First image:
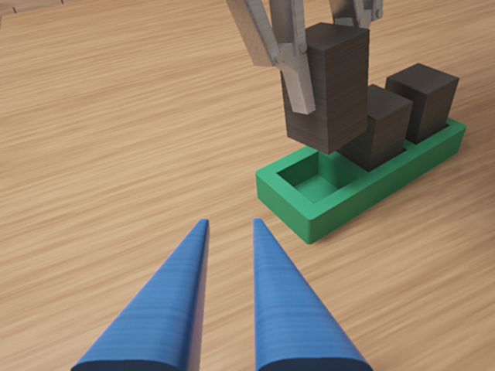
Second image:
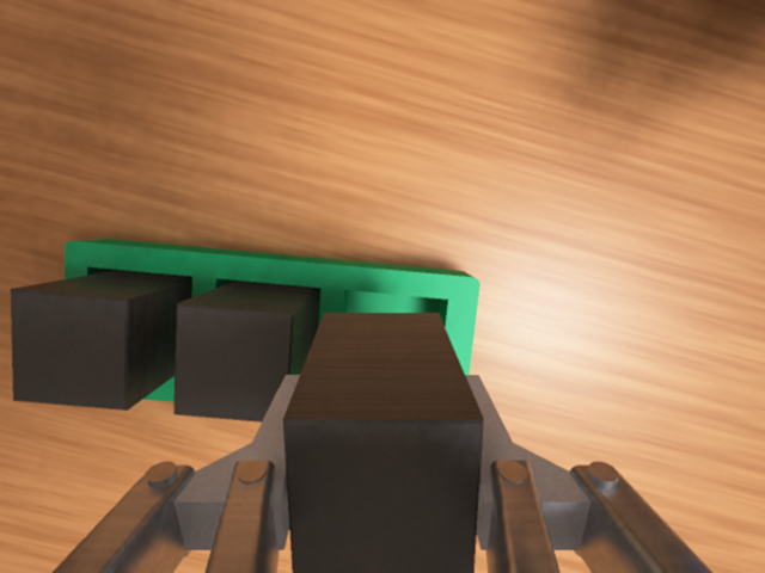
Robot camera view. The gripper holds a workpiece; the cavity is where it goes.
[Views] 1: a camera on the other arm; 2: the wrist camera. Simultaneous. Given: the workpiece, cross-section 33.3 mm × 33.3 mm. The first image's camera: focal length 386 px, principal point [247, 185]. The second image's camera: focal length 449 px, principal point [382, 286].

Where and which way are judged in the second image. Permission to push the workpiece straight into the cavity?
Not yet. Tilt the workpiece's back end 6° toward the viewer, pivoting on its tip. Twist it 5° clockwise, as seen from its back end. Shift the workpiece 3.6 mm to the right and 2.9 mm away from the viewer. Then guide it straight in.
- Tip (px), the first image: [326, 134]
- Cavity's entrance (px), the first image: [316, 175]
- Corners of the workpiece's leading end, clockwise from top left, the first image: [288, 137], [324, 116], [365, 131], [328, 155]
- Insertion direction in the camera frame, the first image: [0.08, 0.74, 0.66]
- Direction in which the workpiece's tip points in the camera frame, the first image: [0.16, 0.79, 0.60]
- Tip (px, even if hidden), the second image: [381, 364]
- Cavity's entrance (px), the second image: [391, 345]
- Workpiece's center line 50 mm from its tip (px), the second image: [383, 472]
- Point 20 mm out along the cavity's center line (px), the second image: [392, 361]
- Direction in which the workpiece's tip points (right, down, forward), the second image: [-0.01, -0.25, 0.97]
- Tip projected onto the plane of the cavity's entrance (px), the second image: [381, 338]
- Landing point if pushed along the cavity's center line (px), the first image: [323, 174]
